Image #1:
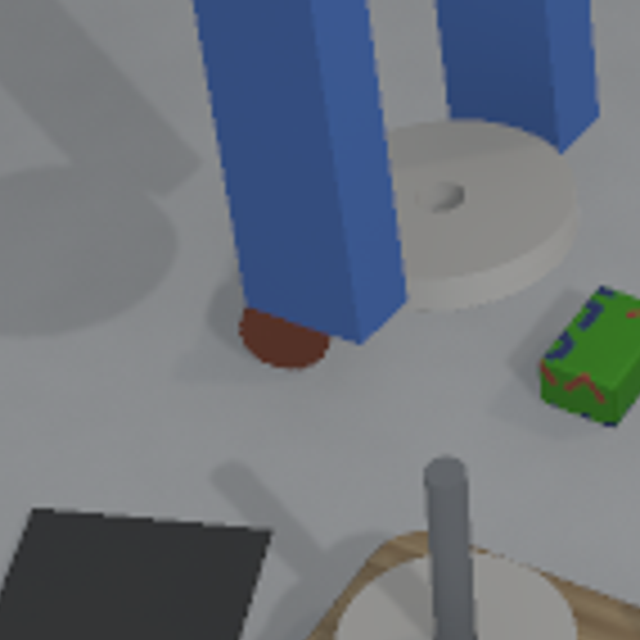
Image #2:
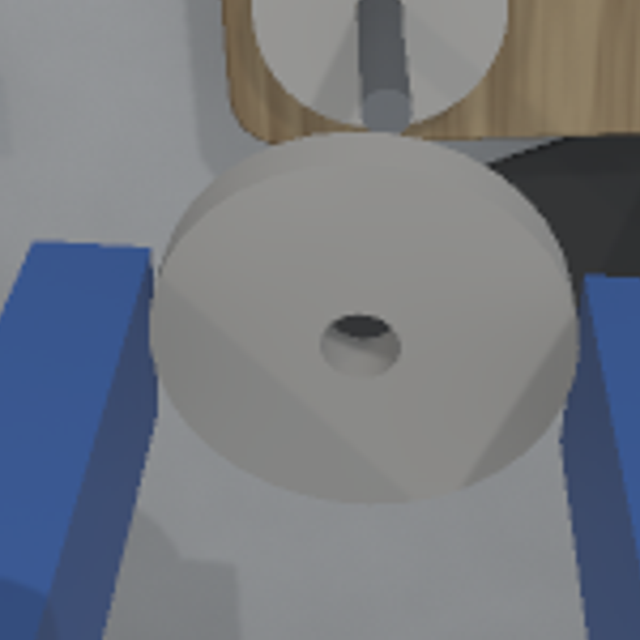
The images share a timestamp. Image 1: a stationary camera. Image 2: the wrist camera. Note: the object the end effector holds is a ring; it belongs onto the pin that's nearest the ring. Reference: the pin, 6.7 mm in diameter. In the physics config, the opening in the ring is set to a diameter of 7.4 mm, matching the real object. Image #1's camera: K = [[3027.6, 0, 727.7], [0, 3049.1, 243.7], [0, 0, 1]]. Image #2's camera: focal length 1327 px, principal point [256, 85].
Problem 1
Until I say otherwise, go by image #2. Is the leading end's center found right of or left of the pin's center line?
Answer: left

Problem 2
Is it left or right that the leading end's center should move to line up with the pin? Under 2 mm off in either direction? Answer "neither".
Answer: right

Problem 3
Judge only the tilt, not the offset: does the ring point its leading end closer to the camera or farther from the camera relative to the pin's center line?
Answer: closer

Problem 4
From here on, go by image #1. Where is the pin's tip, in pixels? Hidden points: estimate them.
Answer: [445, 471]

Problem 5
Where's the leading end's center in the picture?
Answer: [443, 230]

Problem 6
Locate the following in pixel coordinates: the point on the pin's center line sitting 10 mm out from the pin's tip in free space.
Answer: [442, 425]

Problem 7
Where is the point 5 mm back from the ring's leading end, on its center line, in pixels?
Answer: [440, 202]

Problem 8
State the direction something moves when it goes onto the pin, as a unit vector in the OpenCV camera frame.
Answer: [-0.02, 0.76, 0.66]

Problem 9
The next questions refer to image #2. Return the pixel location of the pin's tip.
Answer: [386, 112]

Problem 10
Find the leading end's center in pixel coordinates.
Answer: [362, 307]

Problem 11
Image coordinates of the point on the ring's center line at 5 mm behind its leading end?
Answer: [360, 340]

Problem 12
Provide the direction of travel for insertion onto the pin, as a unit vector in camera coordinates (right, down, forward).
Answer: [0.06, -0.38, 0.92]

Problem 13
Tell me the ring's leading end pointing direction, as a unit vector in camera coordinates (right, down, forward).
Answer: [0.10, -0.47, 0.88]

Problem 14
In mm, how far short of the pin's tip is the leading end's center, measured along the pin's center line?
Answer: 46.2 mm

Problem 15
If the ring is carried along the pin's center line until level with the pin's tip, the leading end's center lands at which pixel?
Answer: [357, 113]

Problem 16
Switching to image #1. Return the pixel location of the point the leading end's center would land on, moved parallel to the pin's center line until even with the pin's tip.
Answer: [457, 456]
